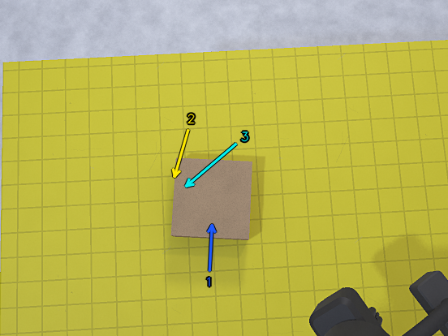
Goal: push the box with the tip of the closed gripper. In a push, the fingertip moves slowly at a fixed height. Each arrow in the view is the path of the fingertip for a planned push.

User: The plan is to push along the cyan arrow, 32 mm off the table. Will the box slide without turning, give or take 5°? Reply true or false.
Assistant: false
